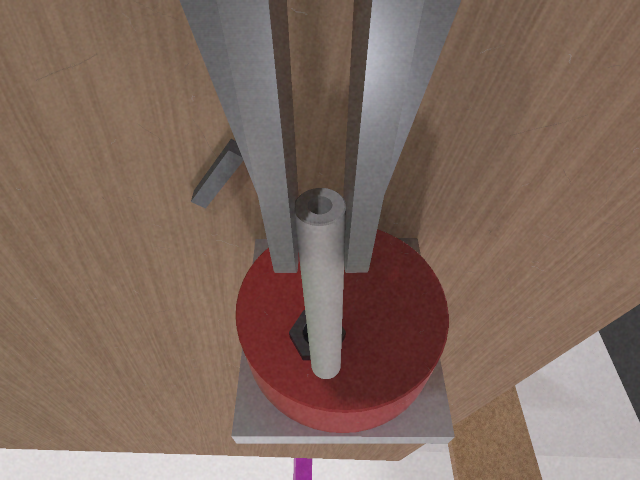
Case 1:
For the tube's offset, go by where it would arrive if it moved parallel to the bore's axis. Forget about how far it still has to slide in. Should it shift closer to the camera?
No
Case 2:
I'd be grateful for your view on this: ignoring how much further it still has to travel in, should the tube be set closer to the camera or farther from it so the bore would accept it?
farther
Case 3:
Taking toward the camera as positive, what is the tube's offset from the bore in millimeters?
14.0 mm
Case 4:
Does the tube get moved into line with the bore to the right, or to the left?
left
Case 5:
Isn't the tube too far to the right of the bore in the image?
Yes
